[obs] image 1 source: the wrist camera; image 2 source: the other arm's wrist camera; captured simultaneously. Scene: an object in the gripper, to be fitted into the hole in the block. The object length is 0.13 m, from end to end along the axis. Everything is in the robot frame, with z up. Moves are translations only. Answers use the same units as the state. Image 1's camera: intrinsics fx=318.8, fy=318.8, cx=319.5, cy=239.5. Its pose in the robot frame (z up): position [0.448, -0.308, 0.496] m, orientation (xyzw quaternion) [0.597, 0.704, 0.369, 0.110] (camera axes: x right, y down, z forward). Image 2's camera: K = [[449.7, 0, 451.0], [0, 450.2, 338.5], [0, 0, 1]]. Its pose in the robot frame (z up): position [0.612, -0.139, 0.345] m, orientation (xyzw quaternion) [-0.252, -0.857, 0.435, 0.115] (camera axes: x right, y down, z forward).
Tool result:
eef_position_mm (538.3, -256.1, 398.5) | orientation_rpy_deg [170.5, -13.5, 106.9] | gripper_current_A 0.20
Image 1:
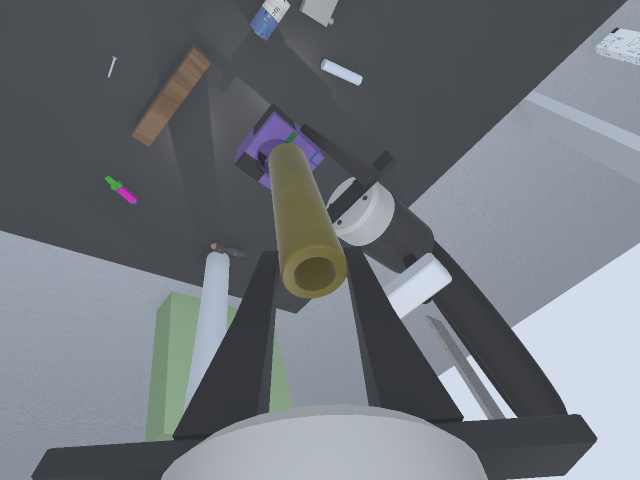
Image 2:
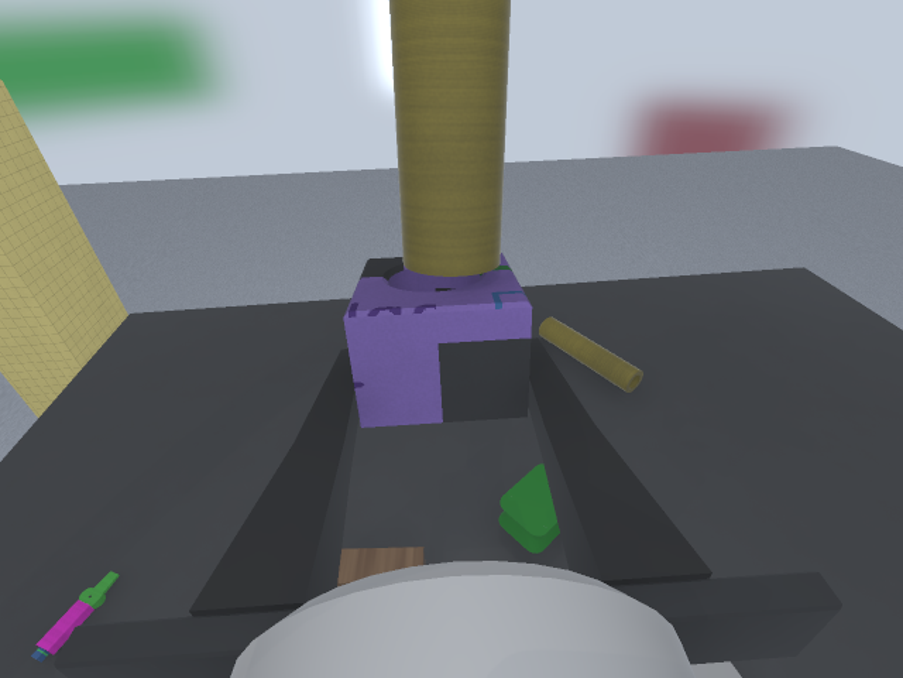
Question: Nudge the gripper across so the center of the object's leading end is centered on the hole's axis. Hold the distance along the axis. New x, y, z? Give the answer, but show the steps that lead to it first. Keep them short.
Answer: Now at (538.3, -256.1, 398.5)
Move by (1.9, -7.3, -1.0)
x: 538.3 + 1.9 = 540.2
y: -256.1 - 7.3 = -263.4
z: 398.5 - 1.0 = 397.5
Answer: (540.2, -263.4, 397.5)
